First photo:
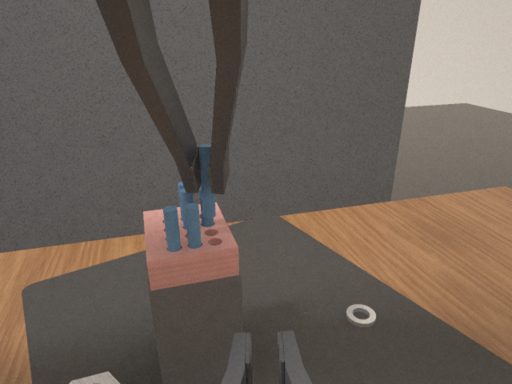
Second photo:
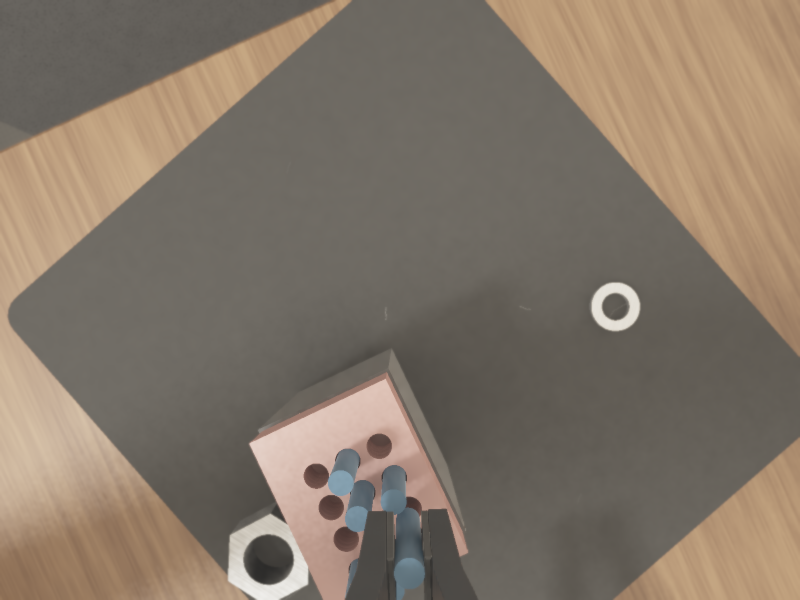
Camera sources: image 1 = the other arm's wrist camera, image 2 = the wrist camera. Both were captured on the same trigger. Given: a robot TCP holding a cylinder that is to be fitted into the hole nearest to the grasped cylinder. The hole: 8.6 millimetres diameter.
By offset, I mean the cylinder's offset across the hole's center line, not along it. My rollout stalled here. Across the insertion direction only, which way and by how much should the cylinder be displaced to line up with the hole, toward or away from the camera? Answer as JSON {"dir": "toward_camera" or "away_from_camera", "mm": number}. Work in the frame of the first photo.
{"dir": "toward_camera", "mm": 0.7}
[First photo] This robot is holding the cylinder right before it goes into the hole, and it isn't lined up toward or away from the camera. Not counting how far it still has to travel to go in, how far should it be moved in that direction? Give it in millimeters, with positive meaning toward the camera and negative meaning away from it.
+0.7 mm
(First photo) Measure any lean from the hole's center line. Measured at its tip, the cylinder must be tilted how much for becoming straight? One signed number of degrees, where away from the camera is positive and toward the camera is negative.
+3°
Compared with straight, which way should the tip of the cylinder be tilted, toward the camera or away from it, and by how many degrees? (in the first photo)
Away from the camera, 3°
